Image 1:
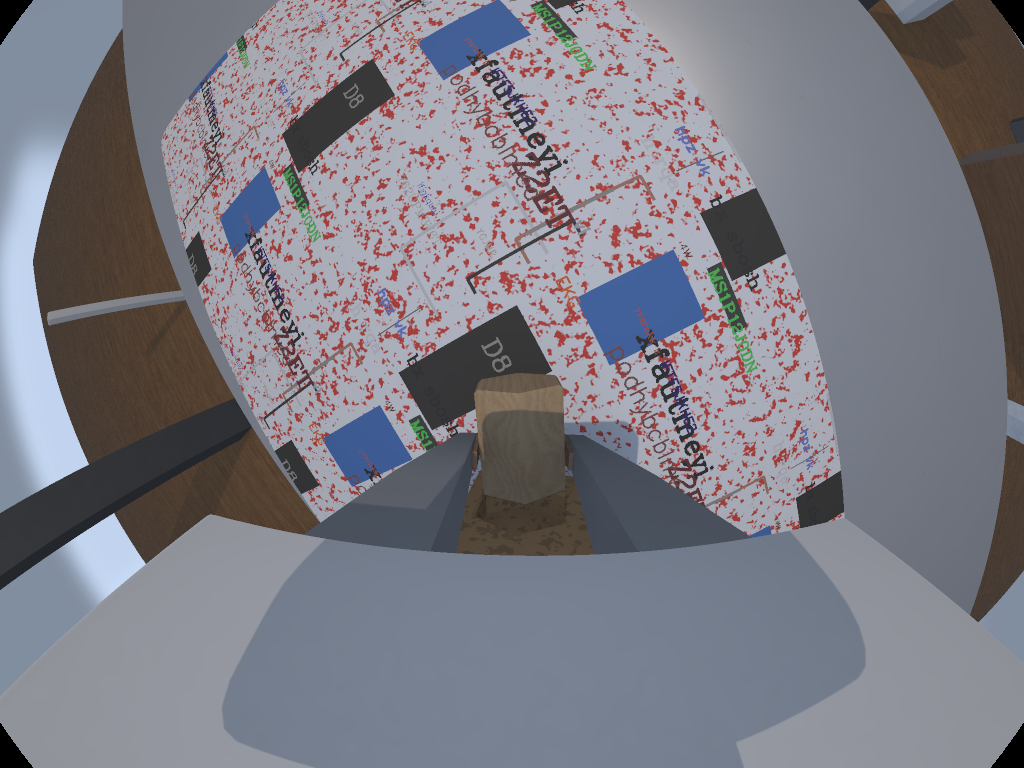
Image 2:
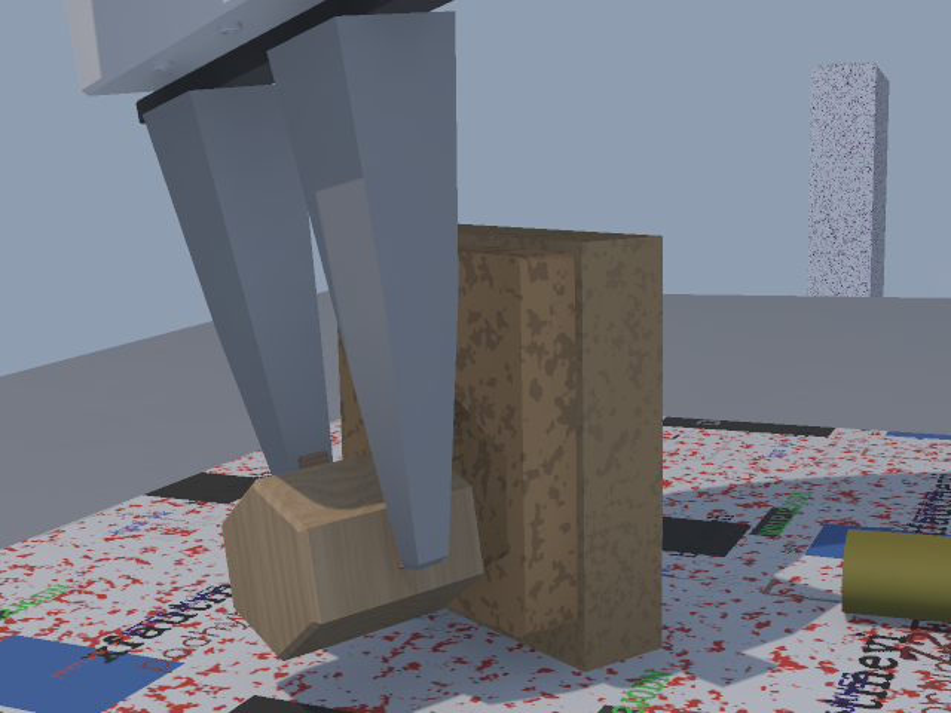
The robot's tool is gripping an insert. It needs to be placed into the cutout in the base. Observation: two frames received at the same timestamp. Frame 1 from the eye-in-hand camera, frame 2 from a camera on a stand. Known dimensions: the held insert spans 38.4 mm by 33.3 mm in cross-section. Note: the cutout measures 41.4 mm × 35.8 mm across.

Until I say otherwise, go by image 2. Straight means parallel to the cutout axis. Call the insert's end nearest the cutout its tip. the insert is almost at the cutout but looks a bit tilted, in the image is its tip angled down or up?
its tip is angled up.

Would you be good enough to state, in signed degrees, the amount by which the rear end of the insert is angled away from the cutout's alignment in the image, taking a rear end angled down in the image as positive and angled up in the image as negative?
+2°

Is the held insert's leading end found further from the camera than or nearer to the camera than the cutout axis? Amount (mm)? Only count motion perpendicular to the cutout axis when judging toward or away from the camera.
2.1 mm further

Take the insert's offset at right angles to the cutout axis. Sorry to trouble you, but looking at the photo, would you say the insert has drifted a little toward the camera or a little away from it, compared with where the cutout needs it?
away

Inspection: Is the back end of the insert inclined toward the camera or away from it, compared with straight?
The back end is inclined 4° toward the camera.

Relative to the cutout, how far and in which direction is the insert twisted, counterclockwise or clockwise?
It's twisted 9° counterclockwise.
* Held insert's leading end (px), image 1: [524, 483]
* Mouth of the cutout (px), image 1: [521, 505]
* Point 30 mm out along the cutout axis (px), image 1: [523, 440]
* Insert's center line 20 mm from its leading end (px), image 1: [521, 441]
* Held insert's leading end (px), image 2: [434, 525]
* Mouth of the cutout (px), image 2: [456, 489]
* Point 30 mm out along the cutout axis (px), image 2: [343, 512]
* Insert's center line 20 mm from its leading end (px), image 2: [363, 544]
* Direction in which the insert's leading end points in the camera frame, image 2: [0.76, -0.14, 0.63]
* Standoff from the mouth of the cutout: 6.4 mm
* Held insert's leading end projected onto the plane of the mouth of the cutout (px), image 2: [457, 520]
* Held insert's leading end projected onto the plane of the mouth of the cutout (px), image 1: [523, 496]
